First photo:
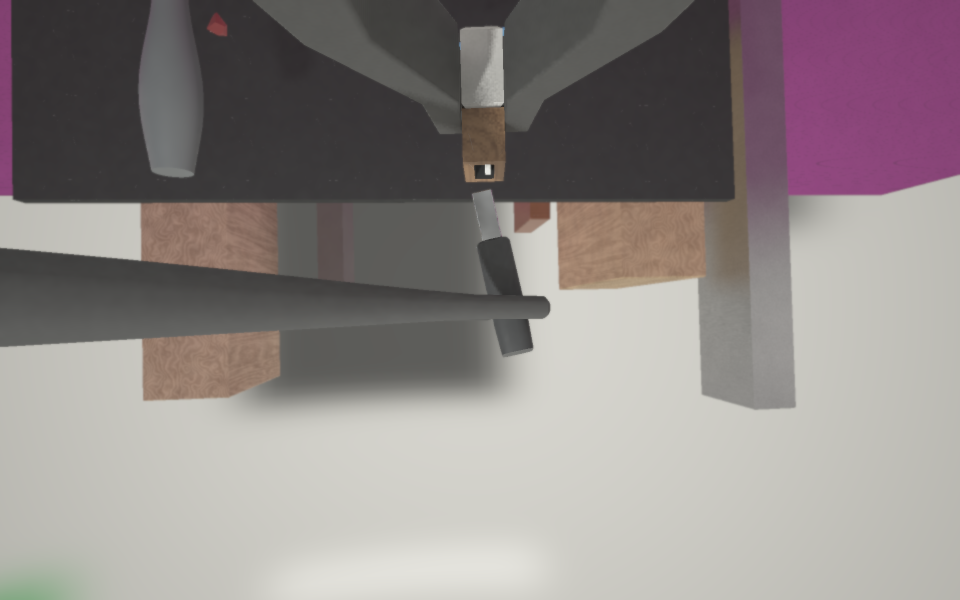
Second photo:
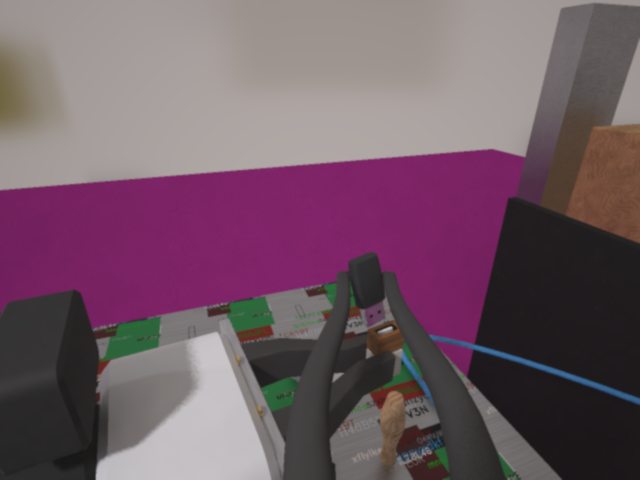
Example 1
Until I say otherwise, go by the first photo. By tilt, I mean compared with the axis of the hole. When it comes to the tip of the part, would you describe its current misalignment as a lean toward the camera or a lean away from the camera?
Away
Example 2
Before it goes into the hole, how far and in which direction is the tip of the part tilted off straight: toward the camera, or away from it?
7° away from the camera
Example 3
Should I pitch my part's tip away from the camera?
No.
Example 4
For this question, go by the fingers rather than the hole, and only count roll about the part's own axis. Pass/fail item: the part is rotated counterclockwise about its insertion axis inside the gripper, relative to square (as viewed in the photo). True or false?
True
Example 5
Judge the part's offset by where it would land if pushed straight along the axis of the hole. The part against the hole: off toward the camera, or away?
toward the camera
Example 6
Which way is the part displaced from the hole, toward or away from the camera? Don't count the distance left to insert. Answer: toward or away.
toward
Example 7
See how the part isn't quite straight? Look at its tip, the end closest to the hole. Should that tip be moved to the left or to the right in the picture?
Right
